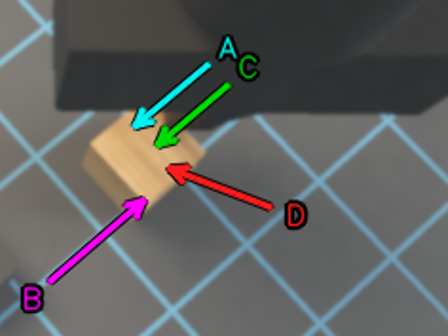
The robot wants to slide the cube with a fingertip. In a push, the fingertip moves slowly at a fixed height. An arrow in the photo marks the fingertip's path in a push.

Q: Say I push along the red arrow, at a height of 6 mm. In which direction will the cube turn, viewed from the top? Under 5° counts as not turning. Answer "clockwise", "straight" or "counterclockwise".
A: counterclockwise
